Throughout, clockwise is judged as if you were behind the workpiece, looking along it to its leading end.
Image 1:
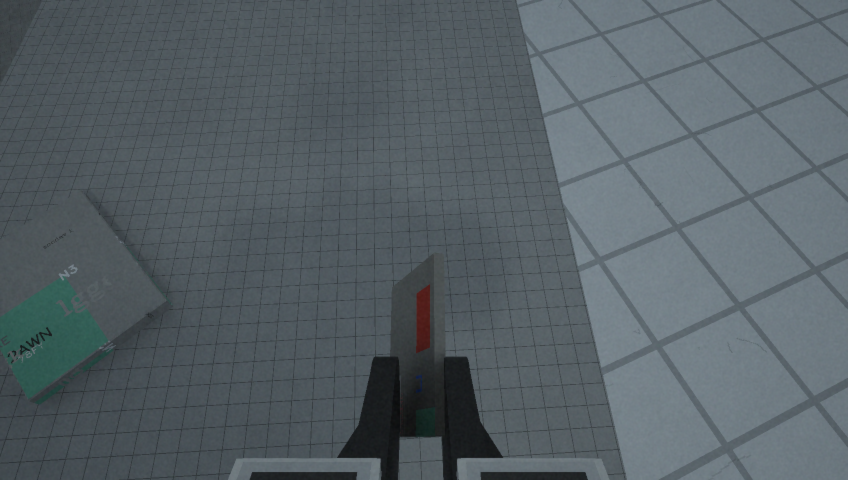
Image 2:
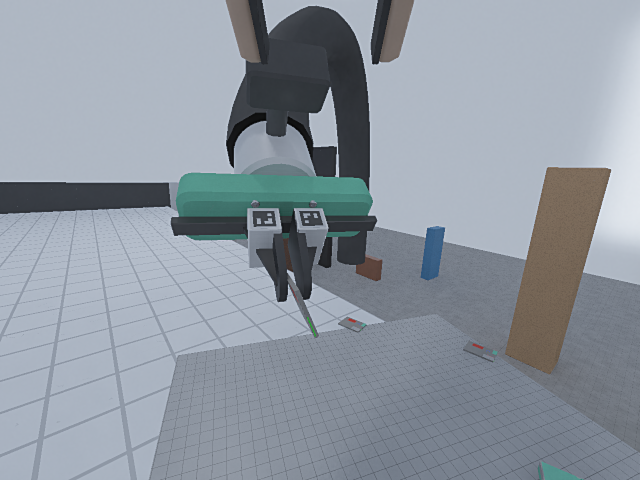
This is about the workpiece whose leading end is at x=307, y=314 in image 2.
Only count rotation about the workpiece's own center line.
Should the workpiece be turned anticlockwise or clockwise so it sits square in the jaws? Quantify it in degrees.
anticlockwise, 22 degrees
